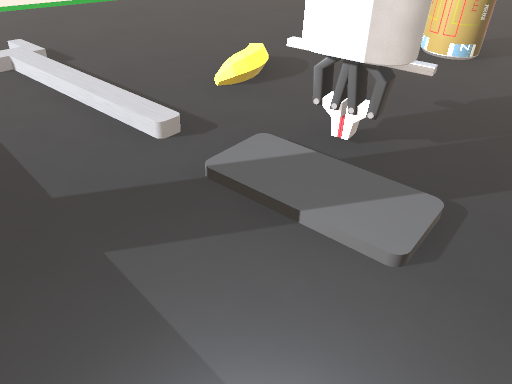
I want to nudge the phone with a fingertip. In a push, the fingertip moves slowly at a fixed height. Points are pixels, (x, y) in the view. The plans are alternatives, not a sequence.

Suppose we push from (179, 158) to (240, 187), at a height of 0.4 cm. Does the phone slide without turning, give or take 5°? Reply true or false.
false

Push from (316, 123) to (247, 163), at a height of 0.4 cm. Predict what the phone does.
It slides, and turns counterclockwise by about 30° (seen from above).

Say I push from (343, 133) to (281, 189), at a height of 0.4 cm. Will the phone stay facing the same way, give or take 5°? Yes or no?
No

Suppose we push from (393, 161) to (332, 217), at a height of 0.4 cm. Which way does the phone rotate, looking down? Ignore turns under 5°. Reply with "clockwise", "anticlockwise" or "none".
clockwise

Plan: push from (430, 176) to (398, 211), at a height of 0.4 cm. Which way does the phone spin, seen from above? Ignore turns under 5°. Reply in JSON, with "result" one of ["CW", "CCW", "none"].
{"result": "CW"}

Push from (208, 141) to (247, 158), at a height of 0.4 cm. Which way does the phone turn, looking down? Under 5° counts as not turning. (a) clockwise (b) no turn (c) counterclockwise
b

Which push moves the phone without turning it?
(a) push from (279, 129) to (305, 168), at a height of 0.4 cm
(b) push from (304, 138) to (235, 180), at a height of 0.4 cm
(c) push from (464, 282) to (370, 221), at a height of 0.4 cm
(c)
